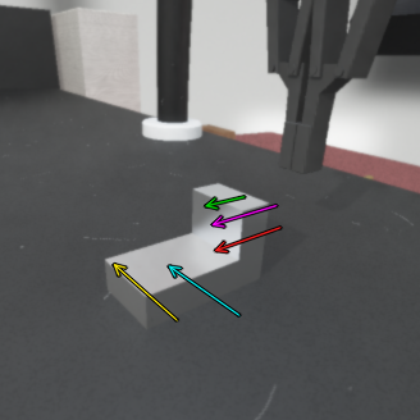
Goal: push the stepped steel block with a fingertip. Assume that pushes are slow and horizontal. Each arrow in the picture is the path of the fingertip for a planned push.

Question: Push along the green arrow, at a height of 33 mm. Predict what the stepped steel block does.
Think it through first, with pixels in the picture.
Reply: The push goes from [244, 196] to [206, 205].
In the picture, it goes mostly left.
The center of mass is at [198, 255]. Projected to the push's height, it's at [199, 222].
The push's line passes above the center of mass.
Pushing left, above the center of mass, turns it counterclockwise.
Answer: It slides, and turns counterclockwise by about 10° (seen from above).
